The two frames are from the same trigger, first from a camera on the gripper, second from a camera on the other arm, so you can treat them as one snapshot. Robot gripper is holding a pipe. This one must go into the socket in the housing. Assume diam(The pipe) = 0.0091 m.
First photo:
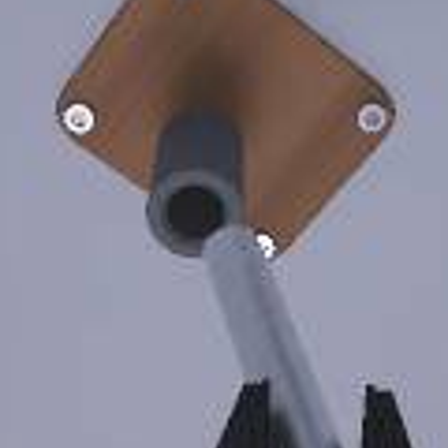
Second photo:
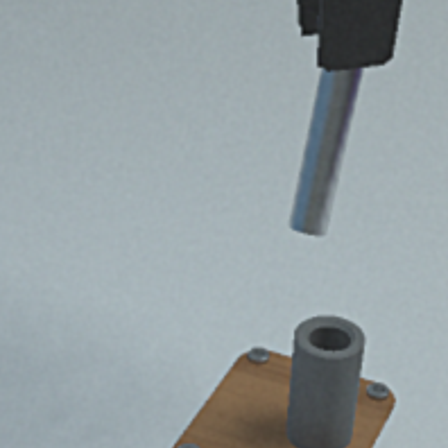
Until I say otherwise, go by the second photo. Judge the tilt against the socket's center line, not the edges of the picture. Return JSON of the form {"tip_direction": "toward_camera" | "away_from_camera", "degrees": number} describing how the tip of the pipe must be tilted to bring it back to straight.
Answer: {"tip_direction": "away_from_camera", "degrees": 17}

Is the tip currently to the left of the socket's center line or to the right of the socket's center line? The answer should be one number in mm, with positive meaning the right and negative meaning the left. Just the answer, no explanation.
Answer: -8

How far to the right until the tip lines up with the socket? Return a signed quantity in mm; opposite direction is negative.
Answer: 8

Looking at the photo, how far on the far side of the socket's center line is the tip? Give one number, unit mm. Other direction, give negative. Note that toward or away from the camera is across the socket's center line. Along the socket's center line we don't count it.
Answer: 4

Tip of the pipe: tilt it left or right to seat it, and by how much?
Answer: Right by 7°

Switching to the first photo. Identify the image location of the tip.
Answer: (231, 249)

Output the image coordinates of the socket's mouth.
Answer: (195, 215)

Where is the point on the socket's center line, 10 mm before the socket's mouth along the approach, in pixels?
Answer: (193, 239)

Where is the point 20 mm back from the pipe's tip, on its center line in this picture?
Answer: (263, 336)

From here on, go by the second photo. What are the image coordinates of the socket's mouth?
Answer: (329, 335)

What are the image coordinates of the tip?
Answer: (307, 229)

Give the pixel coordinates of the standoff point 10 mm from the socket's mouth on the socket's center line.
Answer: (333, 300)

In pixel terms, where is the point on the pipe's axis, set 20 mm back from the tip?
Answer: (326, 140)

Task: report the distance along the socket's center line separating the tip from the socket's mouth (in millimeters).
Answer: 26

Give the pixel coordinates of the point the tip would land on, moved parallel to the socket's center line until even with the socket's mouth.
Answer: (299, 322)

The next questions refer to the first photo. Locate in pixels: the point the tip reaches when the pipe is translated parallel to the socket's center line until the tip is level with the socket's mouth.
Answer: (232, 184)

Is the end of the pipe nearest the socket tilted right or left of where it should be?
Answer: left

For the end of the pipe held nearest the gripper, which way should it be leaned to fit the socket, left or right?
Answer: left
